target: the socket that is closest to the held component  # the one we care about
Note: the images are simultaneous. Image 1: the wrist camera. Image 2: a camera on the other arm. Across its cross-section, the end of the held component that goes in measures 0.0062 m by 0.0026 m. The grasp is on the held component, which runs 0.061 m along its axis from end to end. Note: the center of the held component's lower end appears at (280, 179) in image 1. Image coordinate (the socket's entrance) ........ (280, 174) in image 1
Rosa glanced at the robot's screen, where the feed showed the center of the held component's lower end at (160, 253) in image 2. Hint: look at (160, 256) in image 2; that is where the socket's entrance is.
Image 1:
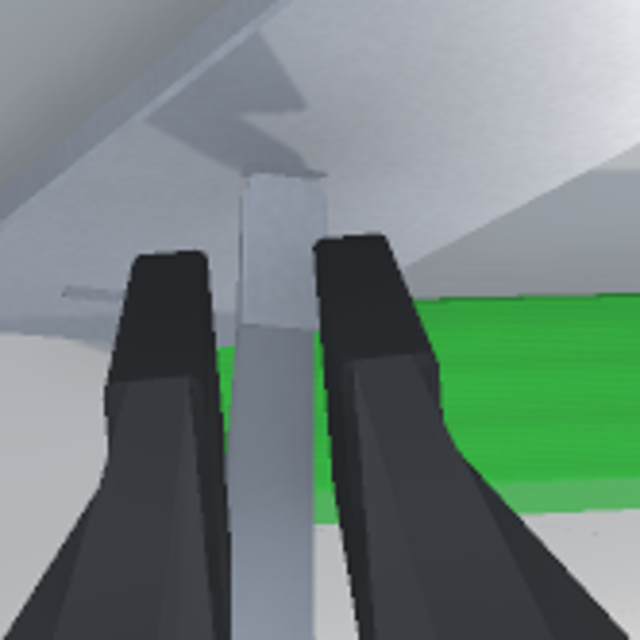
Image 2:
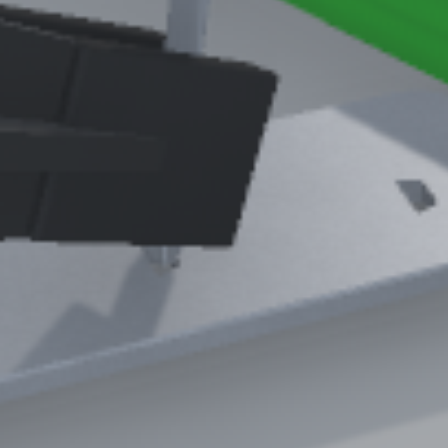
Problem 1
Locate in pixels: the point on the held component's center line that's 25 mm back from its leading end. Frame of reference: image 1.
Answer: (267, 558)

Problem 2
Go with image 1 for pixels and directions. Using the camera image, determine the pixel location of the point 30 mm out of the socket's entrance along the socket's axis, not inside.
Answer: (312, 628)

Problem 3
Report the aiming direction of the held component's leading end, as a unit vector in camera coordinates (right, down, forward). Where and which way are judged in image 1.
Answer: [0.03, -0.98, 0.22]

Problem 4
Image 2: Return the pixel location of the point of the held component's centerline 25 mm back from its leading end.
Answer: (185, 35)

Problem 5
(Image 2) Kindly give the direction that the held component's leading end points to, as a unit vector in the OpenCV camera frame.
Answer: [-0.20, 0.83, 0.53]

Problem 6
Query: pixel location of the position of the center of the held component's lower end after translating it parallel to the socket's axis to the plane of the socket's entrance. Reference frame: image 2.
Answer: (160, 256)

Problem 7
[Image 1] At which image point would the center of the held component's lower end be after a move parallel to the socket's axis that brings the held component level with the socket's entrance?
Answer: (280, 174)

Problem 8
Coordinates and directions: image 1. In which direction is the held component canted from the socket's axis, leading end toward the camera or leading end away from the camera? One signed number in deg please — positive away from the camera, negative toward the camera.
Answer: -9

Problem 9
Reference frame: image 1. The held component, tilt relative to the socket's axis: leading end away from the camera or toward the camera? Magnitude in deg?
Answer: toward, 9°

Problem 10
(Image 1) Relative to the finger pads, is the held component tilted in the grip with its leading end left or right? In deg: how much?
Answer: right, 7°

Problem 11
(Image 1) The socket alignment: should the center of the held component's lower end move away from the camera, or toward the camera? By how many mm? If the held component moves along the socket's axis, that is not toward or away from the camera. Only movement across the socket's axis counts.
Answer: 0.0 mm

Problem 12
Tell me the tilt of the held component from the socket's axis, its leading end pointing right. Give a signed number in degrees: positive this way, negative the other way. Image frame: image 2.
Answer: -10

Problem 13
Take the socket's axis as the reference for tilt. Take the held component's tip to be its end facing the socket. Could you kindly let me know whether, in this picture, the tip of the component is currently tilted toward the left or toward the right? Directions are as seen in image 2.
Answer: The tip is tilted toward the left.
